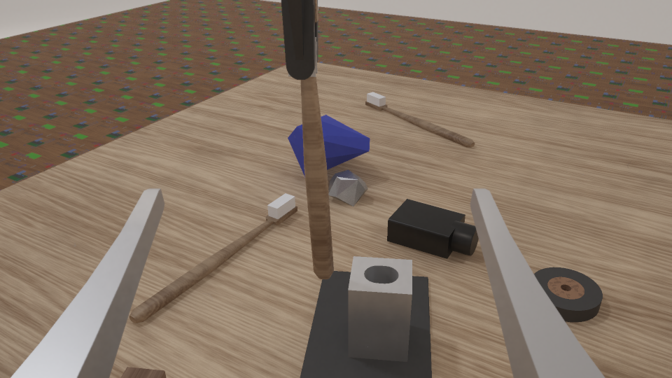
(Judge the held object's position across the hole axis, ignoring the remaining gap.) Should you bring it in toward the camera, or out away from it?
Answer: Out away from it

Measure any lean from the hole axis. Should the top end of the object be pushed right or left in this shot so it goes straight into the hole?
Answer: Right.

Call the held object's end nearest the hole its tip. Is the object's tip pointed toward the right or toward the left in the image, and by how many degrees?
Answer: Toward the right, 2°

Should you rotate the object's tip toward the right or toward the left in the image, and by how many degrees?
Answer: Toward the left, 2°

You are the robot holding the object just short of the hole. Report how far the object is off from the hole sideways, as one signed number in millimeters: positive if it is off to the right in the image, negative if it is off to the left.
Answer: -28.5 mm

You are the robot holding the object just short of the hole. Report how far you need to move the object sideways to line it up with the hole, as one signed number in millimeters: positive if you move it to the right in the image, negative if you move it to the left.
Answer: +28.5 mm
